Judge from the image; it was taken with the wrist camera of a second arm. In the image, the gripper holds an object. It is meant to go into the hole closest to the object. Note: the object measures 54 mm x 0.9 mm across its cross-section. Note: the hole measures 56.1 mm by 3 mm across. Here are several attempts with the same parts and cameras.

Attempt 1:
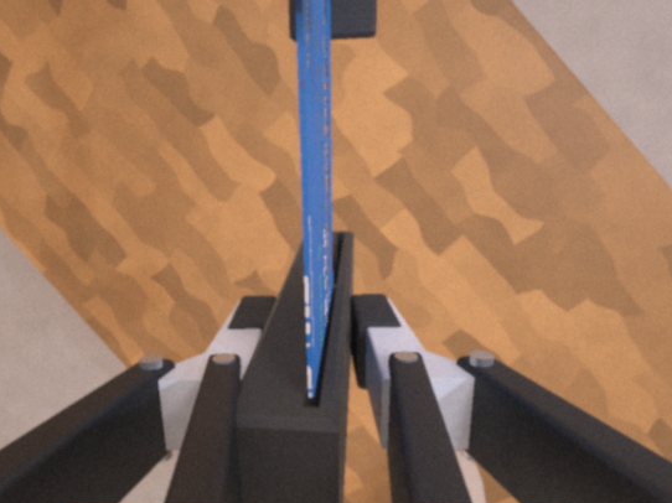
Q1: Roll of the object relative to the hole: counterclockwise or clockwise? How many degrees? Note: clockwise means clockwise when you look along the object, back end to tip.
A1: 0.0°
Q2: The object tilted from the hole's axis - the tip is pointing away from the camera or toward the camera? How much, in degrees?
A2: 0.0°
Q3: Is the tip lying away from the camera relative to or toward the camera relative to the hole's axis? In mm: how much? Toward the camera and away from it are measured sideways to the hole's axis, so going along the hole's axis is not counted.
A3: 0.0 mm
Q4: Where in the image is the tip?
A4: [323, 328]
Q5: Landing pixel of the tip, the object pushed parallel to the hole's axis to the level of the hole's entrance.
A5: [323, 332]
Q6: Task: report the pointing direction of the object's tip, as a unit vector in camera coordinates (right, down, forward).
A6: [0.04, 0.92, 0.38]

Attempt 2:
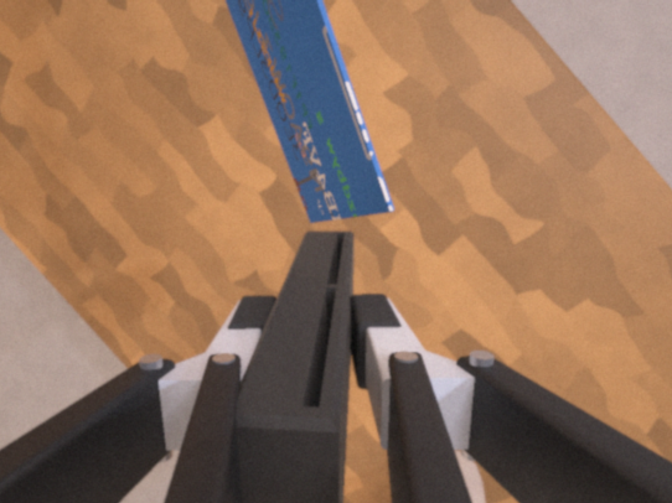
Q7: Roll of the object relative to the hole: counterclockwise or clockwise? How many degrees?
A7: counterclockwise, 23.8°
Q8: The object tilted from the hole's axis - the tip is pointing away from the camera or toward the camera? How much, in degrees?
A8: toward, 9.1°
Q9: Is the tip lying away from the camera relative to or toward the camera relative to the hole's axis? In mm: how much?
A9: away, 10.9 mm
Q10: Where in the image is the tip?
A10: [342, 218]
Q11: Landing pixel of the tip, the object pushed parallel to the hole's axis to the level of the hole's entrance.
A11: [342, 312]
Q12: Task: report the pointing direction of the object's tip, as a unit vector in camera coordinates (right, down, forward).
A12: [0.36, 0.91, 0.19]

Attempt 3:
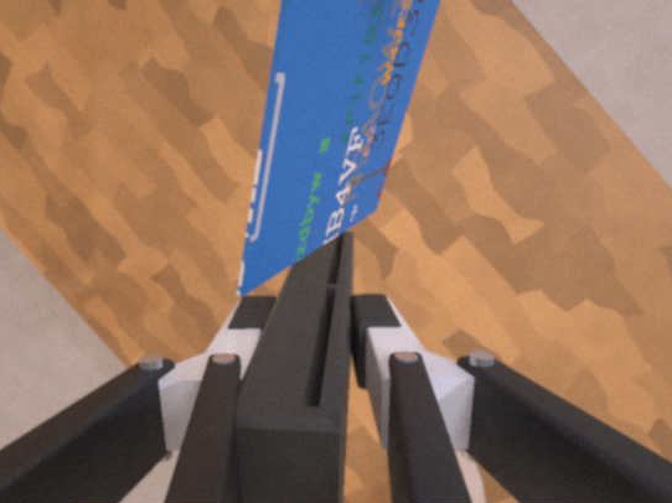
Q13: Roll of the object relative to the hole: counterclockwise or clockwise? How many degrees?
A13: clockwise, 22.8°
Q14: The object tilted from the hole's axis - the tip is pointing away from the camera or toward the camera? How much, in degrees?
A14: away, 9.8°
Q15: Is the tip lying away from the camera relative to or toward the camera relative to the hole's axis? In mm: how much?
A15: toward, 6.5 mm
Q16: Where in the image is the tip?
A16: [321, 244]
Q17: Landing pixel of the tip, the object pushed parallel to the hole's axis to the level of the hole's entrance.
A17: [323, 346]
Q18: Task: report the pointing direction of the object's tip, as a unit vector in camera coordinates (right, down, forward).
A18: [-0.19, 0.83, 0.53]

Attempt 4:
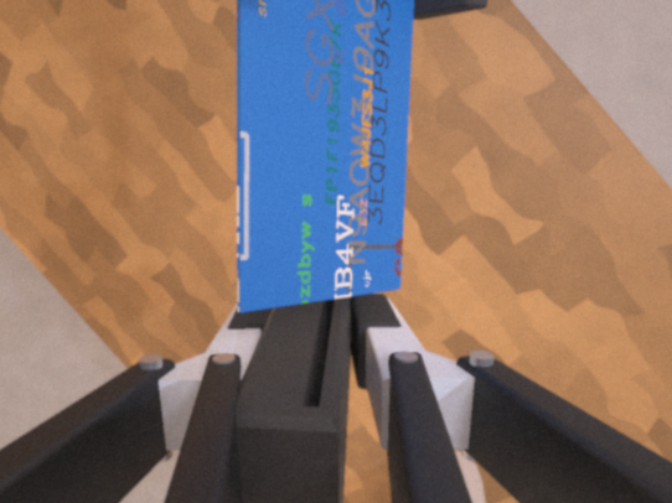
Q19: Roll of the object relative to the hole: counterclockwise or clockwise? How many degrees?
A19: clockwise, 36.2°
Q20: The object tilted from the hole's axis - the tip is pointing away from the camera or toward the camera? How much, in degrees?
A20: toward, 14.6°
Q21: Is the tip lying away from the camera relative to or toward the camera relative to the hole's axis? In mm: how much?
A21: away, 1.2 mm
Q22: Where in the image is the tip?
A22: [333, 298]
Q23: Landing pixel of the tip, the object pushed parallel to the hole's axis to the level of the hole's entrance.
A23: [333, 330]
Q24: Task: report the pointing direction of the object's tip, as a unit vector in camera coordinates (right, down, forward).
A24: [-0.02, 0.99, 0.14]

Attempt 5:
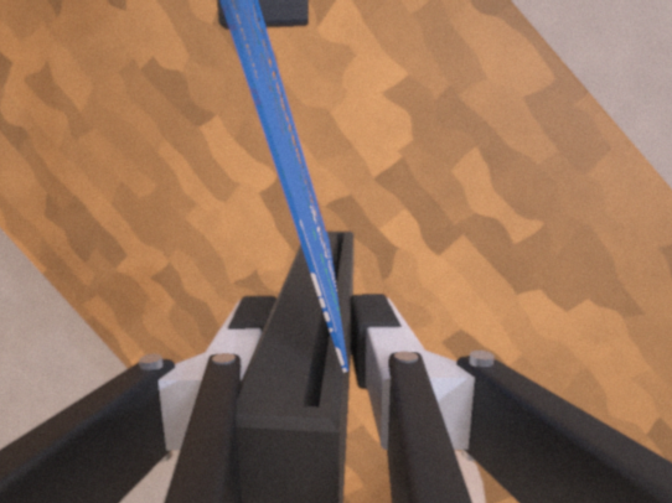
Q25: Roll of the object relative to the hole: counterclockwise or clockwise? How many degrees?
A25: counterclockwise, 6.3°
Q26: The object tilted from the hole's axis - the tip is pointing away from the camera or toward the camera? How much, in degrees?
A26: away, 11.5°
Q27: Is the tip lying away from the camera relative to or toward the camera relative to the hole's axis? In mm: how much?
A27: away, 7.1 mm
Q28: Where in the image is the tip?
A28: [335, 293]
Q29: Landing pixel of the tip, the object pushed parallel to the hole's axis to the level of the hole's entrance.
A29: [335, 319]
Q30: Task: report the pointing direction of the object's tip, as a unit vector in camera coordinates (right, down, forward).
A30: [0.29, 0.80, 0.53]

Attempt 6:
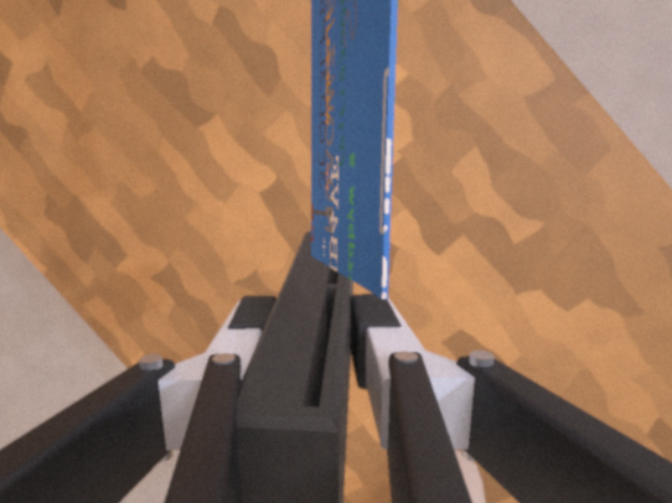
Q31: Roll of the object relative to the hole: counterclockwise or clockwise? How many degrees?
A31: counterclockwise, 17.1°
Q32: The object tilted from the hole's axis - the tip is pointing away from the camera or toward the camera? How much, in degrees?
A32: toward, 10.9°
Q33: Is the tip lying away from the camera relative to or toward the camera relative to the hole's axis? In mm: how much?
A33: toward, 5.7 mm
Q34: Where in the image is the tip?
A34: [339, 272]
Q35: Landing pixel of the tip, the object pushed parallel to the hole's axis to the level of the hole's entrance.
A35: [339, 344]
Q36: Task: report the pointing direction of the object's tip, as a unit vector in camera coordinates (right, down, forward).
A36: [0.01, 0.98, 0.20]

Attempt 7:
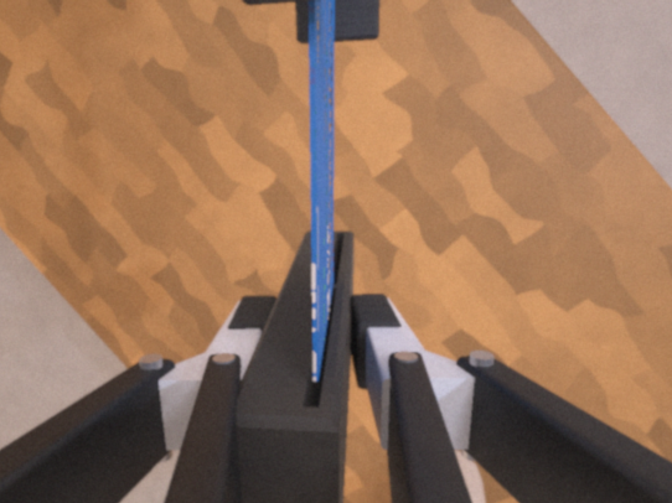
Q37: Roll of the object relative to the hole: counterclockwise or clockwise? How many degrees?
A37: counterclockwise, 0.5°
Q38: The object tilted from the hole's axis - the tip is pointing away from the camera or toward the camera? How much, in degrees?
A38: toward, 1.5°
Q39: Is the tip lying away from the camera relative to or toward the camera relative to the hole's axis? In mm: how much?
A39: away, 4.4 mm
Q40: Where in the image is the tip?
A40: [325, 321]
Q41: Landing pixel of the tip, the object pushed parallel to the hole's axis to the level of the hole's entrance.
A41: [325, 324]
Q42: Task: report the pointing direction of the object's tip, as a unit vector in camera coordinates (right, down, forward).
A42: [0.02, 0.93, 0.36]

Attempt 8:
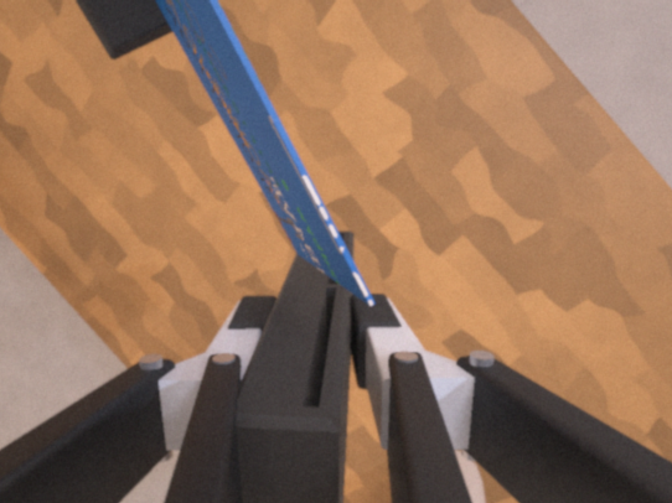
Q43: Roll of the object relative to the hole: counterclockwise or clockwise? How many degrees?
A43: counterclockwise, 21.8°
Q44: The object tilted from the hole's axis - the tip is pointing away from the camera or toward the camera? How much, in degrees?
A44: toward, 0.7°
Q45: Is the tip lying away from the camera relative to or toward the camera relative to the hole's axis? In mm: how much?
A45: toward, 2.4 mm
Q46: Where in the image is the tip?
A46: [326, 273]
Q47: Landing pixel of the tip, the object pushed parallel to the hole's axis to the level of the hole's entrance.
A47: [327, 337]
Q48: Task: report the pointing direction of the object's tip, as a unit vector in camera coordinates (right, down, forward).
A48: [0.48, 0.82, 0.31]
